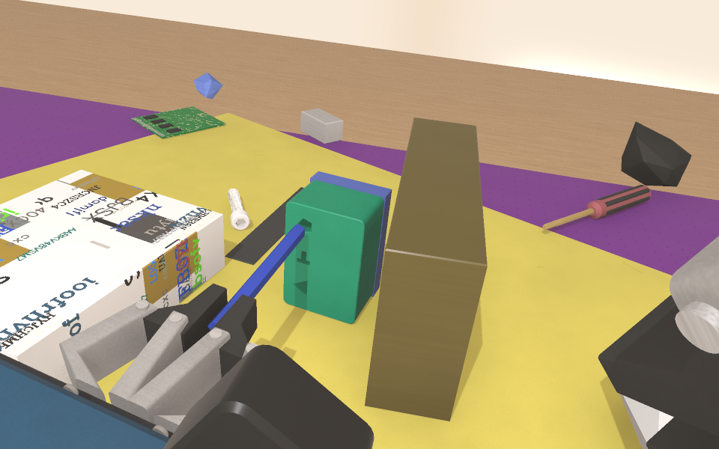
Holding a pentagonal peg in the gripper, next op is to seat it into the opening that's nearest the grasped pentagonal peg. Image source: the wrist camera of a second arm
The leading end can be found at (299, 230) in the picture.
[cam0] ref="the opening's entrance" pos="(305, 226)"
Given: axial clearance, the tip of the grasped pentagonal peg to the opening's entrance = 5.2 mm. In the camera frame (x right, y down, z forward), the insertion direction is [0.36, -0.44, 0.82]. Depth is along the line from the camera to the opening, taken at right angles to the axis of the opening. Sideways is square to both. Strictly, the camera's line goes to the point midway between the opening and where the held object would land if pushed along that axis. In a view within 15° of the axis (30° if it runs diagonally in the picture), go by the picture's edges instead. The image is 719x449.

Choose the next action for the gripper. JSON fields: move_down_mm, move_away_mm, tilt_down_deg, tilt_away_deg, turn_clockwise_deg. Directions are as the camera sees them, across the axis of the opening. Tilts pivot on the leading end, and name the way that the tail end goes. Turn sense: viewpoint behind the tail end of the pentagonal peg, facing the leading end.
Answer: {"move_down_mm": 0.6, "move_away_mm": -0.5, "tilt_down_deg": -3, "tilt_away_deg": 0, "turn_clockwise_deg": -2}
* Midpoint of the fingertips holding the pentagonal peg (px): (235, 306)
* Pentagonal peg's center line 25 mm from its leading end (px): (277, 255)
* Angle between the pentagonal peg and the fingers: 5°
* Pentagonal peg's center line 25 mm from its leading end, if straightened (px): (275, 254)
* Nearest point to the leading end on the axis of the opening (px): (300, 230)
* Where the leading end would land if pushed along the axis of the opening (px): (303, 225)
